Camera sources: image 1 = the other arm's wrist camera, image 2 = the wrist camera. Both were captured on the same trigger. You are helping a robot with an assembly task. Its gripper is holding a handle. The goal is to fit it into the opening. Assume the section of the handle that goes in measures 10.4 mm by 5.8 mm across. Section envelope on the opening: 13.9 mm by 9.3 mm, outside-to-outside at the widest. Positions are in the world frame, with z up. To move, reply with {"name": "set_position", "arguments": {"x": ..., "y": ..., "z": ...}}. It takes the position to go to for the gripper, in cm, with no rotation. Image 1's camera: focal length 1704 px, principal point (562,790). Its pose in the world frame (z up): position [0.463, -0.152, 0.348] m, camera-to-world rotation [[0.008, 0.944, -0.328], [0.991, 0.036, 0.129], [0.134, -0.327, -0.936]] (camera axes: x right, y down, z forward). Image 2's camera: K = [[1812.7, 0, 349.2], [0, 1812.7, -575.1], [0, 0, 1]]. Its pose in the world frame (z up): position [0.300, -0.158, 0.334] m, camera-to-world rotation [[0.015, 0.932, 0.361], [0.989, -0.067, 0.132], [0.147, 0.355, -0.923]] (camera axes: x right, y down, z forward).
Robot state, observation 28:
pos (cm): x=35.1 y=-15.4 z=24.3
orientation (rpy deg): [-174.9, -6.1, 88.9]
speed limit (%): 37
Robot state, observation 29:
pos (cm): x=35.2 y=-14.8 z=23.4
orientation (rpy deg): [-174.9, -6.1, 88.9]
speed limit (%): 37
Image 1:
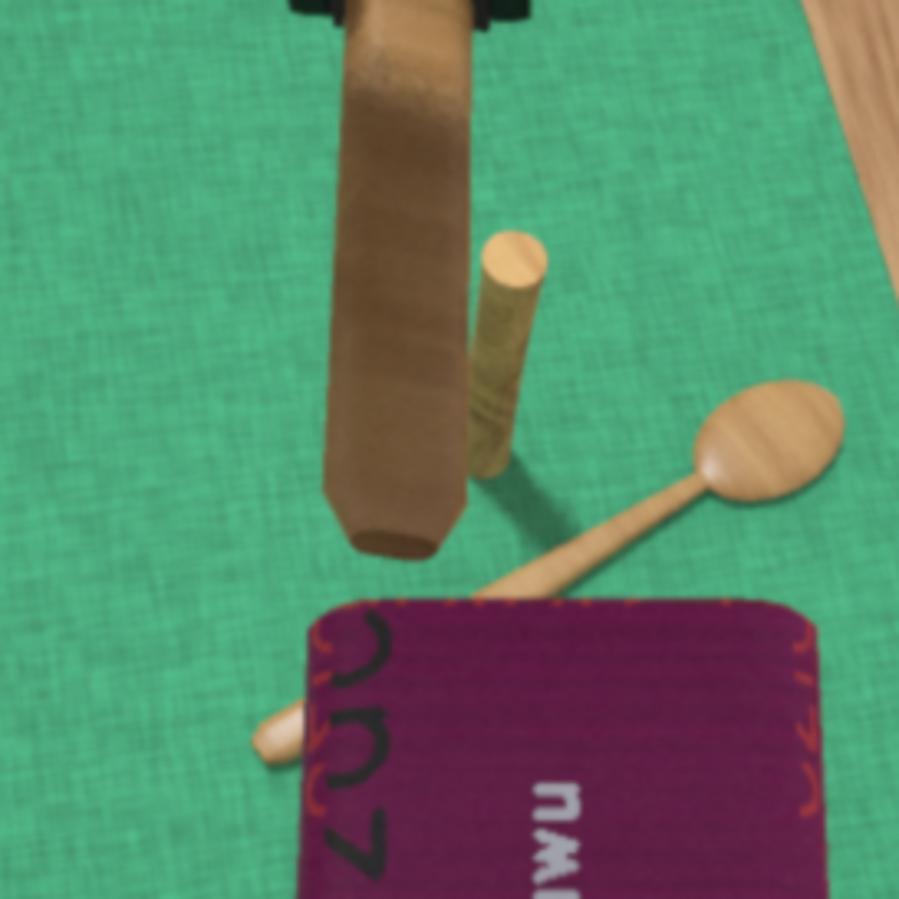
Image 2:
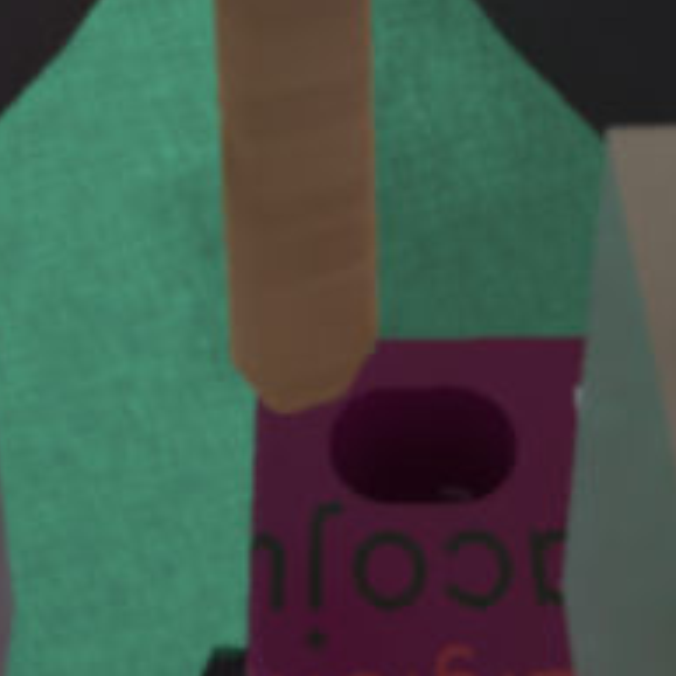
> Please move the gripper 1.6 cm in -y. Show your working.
Now at x=35.2 y=-14.8 z=23.4
Move by x=0.0 y=-1.6 z=0.0
x: 35.2 + 0.0 = 35.2
y: -14.8 - 1.6 = -16.4
z: 23.4 + 0.0 = 23.4
=> {"name": "set_position", "arguments": {"x": 35.2, "y": -16.4, "z": 23.4}}
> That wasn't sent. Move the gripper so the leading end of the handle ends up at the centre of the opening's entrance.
{"name": "set_position", "arguments": {"x": 36.2, "y": -13.9, "z": 23.2}}
